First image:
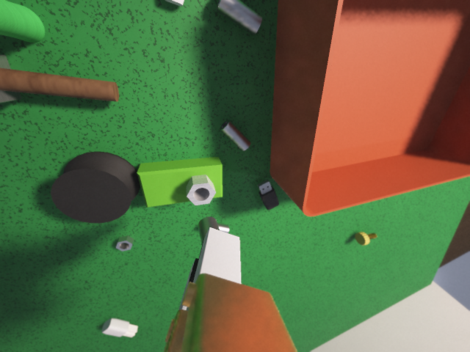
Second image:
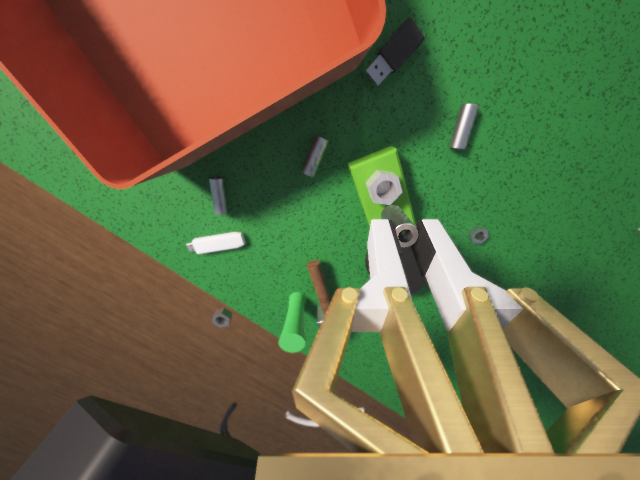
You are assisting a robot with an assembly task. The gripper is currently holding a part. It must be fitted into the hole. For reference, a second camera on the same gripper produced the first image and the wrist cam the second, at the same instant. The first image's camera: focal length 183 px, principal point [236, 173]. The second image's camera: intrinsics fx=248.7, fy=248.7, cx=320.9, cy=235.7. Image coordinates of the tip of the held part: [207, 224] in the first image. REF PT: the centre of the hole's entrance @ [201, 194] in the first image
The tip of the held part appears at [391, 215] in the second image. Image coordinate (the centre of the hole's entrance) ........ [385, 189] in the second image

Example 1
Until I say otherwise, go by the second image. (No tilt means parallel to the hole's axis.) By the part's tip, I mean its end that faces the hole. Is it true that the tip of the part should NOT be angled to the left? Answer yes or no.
no
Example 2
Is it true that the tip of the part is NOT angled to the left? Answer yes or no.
yes
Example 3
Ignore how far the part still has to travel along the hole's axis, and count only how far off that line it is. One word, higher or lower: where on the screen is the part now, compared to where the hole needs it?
lower
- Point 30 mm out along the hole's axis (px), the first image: [206, 221]
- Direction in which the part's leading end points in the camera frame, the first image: [-0.32, -0.44, 0.84]
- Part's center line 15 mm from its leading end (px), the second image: [398, 225]
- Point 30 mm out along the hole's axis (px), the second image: [398, 204]
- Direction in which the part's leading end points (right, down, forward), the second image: [0.05, -0.40, 0.92]
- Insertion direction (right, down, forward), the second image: [0.00, -0.43, 0.90]
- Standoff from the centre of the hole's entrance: 39.7 mm
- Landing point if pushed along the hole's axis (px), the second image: [376, 194]
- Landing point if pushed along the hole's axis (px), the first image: [200, 187]
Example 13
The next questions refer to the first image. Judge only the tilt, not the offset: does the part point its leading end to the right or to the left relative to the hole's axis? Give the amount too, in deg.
Unclear from this view: probably between 8° left and 21° right. I'd look again from closer, or from another side.
